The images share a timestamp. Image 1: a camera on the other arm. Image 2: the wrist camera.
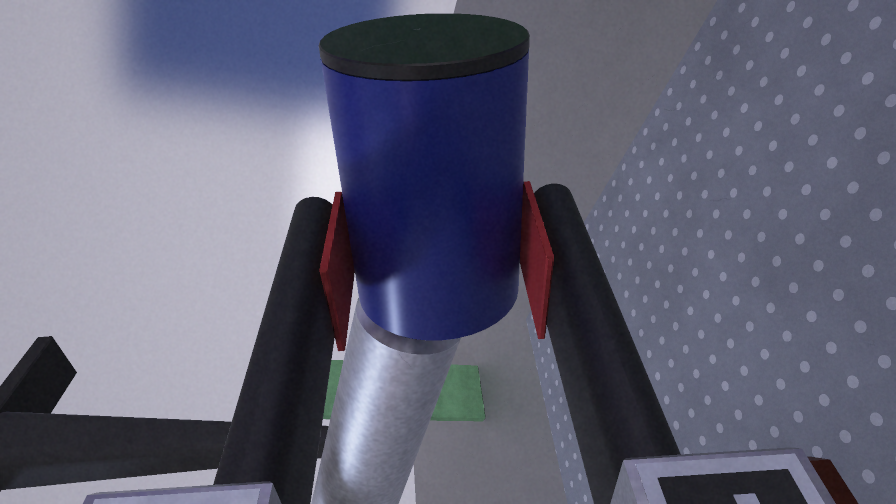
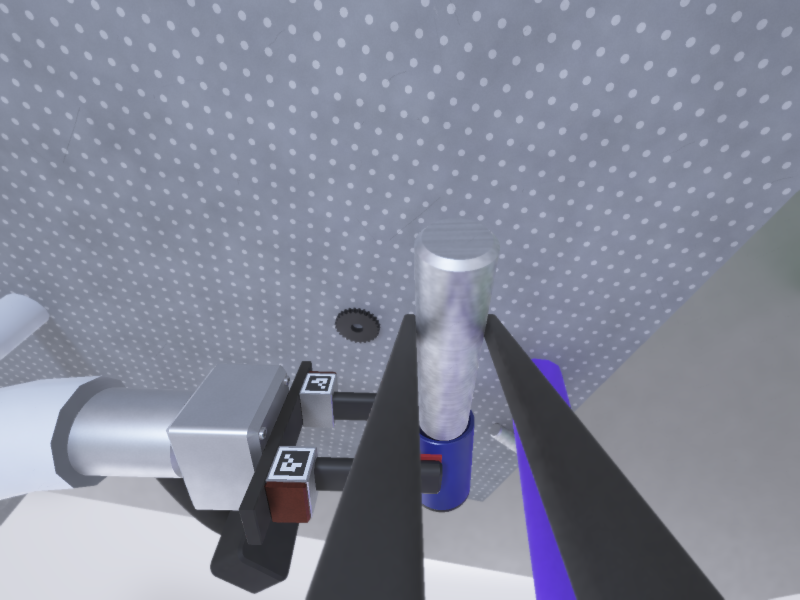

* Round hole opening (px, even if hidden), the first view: (438, 287)
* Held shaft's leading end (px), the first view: (413, 307)
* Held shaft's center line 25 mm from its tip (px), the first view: (388, 388)
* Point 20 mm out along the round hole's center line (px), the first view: (442, 358)
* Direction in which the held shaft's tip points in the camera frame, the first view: [0.26, -0.80, -0.53]
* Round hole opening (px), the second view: (440, 417)
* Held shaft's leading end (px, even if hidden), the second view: (442, 417)
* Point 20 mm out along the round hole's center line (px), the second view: (441, 384)
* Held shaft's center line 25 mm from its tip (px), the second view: (444, 388)
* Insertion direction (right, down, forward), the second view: [0.03, 0.89, 0.46]
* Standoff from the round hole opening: 0.0051 m
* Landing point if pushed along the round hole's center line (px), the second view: (442, 425)
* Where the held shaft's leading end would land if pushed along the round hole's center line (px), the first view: (411, 287)

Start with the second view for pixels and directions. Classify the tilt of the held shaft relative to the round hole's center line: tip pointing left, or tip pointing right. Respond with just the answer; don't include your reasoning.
Left

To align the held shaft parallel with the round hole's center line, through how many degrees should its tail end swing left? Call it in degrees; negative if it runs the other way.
2

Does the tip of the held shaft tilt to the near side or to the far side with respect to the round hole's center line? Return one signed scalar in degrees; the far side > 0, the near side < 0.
17

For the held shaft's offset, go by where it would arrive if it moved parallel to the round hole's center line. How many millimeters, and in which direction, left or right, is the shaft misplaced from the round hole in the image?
0.8 mm, right

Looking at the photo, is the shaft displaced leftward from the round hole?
No

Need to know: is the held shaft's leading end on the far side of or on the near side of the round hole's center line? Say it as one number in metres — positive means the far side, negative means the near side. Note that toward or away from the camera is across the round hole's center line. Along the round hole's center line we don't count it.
-0.0055

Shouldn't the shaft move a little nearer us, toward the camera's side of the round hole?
No
